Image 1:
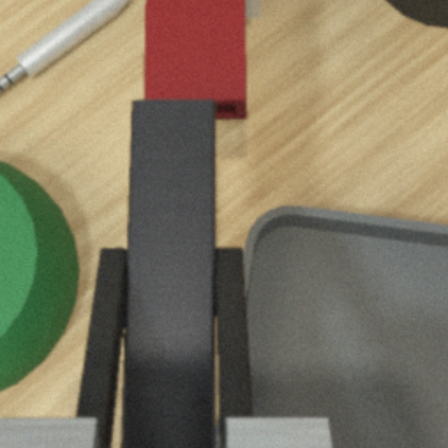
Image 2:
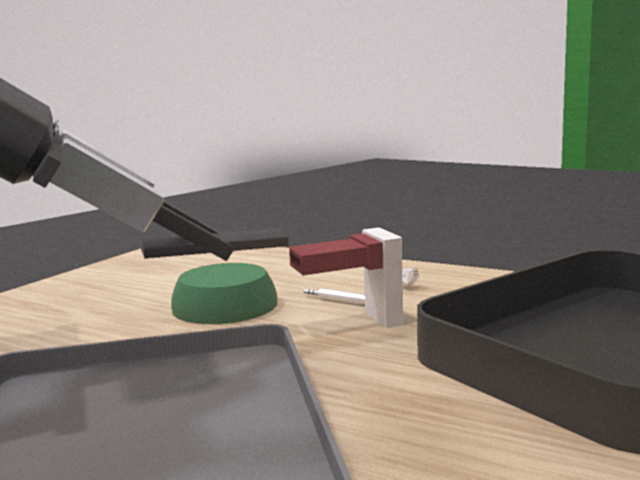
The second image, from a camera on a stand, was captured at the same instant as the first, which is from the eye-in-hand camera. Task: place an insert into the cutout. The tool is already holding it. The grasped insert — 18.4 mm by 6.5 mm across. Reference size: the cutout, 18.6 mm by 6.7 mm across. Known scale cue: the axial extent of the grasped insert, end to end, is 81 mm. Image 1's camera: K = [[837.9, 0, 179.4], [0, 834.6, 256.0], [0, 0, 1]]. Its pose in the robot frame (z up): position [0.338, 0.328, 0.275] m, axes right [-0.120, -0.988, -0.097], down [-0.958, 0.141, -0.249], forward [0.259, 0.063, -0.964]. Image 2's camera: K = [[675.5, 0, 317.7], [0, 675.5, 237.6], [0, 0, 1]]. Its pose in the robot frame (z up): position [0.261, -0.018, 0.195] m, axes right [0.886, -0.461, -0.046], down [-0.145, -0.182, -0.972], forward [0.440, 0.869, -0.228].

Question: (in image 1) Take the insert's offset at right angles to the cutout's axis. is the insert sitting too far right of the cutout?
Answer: no

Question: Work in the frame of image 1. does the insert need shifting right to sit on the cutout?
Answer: yes

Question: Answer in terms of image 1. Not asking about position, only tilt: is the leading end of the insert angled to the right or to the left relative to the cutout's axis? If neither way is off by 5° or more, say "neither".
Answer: neither

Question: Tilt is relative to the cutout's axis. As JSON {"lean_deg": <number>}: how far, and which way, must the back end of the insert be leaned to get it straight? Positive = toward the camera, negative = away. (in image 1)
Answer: {"lean_deg": -2}

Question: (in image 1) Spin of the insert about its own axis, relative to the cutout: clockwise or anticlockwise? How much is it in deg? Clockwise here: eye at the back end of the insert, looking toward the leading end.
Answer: Clockwise, 4°

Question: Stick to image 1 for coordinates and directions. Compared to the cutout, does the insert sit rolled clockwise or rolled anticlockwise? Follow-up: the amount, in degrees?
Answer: Clockwise, 4°

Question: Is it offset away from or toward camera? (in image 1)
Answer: Toward
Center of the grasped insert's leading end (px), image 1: [173, 106]
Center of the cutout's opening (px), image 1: [196, 111]
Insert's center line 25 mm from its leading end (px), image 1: [172, 213]
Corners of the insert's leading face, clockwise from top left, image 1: [130, 99], [215, 99], [215, 113], [133, 113]
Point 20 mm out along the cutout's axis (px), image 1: [196, 191]
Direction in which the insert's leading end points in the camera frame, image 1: [0.01, -0.96, 0.29]
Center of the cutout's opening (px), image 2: [295, 261]
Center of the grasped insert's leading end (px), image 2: [283, 237]
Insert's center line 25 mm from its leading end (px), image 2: [242, 240]
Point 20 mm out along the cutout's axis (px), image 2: [262, 265]
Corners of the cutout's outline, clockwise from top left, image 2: [290, 252], [300, 259], [300, 270], [290, 263]
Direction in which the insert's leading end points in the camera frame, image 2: [0.94, -0.08, 0.33]
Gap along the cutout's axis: 5.1 mm
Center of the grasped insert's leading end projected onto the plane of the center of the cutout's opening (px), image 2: [291, 236]
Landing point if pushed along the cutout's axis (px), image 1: [173, 85]

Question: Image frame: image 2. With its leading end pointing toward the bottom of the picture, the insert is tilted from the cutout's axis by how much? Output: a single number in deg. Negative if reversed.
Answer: 2

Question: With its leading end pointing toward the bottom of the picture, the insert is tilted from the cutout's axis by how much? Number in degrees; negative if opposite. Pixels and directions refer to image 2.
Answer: 2
